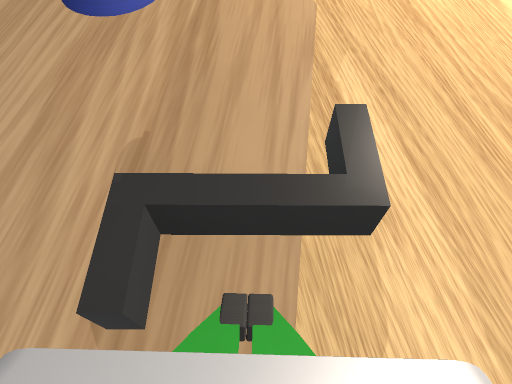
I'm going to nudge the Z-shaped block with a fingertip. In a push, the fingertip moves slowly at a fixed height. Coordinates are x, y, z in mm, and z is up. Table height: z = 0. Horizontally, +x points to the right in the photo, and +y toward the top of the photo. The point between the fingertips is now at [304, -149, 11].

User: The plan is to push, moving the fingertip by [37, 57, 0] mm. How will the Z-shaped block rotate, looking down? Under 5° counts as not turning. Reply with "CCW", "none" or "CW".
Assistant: CCW

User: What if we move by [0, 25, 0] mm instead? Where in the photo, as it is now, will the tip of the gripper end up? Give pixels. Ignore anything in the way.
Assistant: [248, 242]

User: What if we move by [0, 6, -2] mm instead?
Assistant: [248, 288]

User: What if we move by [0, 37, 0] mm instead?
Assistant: [249, 219]
